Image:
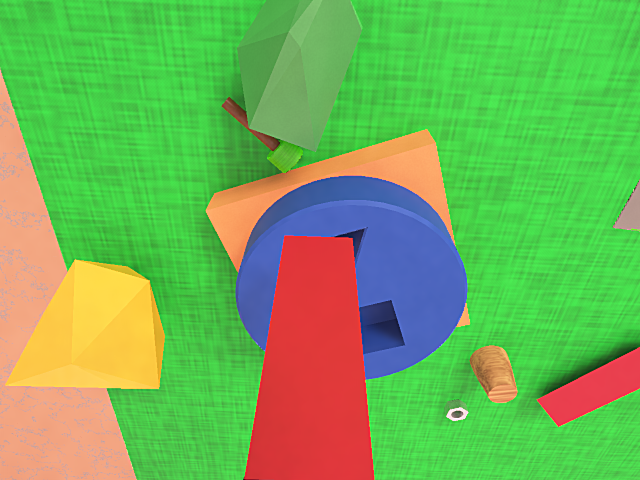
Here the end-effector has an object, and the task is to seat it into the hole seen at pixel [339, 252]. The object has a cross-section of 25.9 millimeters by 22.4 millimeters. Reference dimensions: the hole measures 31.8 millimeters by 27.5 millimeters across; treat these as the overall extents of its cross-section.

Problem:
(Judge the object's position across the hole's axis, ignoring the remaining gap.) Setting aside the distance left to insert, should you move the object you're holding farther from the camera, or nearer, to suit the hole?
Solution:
Farther
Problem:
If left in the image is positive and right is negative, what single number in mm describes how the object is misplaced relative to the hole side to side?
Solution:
+9.6 mm
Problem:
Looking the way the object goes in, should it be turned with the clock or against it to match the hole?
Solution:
Against it
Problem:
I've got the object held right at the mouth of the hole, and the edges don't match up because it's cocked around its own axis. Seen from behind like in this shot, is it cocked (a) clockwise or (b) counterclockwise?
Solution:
a
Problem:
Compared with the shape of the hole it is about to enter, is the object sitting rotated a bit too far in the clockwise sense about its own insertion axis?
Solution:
Yes
